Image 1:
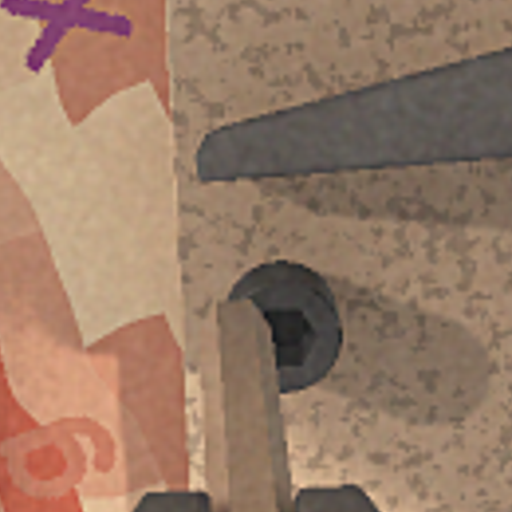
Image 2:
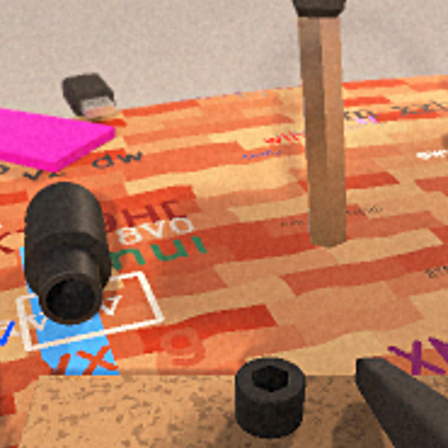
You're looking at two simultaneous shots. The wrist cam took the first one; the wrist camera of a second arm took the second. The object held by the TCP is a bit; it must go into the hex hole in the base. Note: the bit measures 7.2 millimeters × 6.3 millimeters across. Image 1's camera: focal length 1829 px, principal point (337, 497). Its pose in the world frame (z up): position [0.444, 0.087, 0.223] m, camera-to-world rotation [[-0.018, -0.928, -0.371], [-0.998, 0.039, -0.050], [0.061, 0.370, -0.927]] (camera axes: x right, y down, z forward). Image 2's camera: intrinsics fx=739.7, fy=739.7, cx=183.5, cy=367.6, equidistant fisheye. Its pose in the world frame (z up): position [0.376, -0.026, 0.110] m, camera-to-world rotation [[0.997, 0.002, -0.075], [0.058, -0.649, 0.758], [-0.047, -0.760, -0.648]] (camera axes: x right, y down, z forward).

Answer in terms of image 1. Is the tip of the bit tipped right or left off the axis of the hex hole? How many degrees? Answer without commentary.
Left, 1 degree
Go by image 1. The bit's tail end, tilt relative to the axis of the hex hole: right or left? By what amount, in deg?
Right, 1 degree
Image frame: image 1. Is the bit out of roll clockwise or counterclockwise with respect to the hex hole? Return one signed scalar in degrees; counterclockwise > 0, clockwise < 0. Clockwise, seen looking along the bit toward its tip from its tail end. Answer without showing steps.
0
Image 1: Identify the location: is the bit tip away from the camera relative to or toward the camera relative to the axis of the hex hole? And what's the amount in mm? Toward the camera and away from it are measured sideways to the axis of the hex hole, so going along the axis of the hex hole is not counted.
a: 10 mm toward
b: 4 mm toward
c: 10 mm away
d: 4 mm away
a
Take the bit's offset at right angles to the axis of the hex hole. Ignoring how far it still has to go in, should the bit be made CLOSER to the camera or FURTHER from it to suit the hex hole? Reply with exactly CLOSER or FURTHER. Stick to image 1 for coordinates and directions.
FURTHER
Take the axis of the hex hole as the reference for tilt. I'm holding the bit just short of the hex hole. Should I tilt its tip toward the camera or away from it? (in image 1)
Away from the camera.
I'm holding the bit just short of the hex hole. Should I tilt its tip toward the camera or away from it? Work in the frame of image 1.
Away from the camera.
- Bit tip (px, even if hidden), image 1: (234, 328)
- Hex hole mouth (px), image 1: (283, 338)
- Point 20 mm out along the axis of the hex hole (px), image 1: (290, 392)
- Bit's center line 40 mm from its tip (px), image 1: (251, 505)
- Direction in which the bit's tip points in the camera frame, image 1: [-0.08, -0.45, 0.89]
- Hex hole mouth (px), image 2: (270, 378)
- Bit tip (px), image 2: (327, 239)
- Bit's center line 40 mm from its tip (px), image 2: (317, 19)
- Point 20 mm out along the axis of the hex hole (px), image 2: (273, 293)
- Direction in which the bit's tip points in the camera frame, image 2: [0.13, 0.74, 0.65]
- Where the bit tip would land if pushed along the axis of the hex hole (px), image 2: (318, 359)
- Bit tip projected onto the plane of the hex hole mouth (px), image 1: (232, 259)
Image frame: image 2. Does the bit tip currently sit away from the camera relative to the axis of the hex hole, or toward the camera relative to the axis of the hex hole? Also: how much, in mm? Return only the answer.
Away, 7 mm
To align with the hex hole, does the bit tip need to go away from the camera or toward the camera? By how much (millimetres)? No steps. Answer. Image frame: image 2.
Toward, 7 mm
